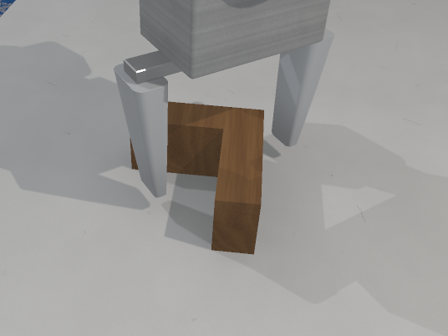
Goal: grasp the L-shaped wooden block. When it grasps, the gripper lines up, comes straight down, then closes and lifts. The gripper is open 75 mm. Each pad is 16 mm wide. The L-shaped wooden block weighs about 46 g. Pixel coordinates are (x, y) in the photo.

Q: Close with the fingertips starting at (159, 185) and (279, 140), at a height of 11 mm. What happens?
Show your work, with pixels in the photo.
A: Way in: clear.
The fingers overlap it by 21 mm from their tips.
Width at the pads: 39 mm
Once gripped, the pads press on it about 20° from head-on.
Weight: about 46 g
Center of mass: (213, 160), 15 mm horizontally from the middle of where it's gripped
The pads can hold that.
Answer: It's held firmly, and lifts cleanly.
